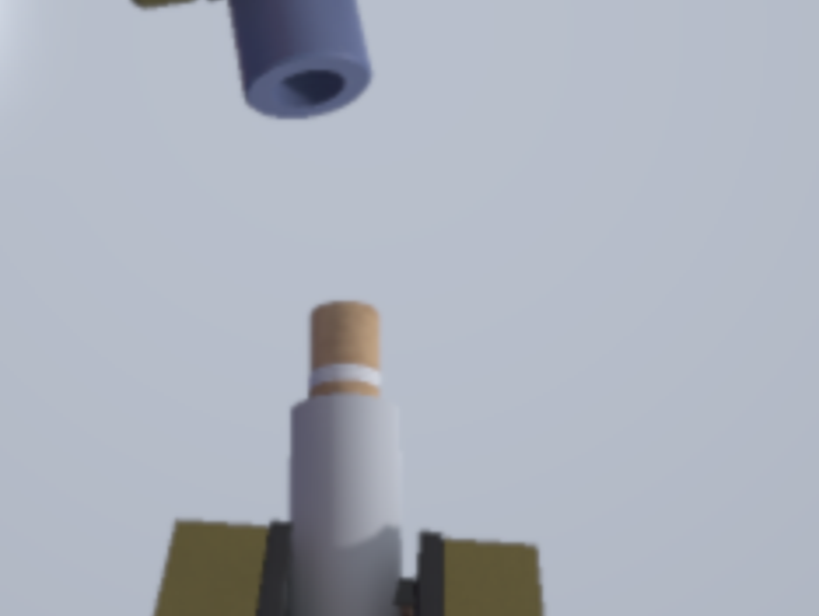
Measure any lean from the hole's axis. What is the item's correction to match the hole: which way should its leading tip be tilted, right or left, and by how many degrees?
Left, 10 degrees

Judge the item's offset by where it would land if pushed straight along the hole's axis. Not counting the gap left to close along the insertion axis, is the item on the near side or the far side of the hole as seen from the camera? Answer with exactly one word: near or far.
far

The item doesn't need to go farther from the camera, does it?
No, it doesn't.

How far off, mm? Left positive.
0.7 mm

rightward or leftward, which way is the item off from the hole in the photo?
leftward
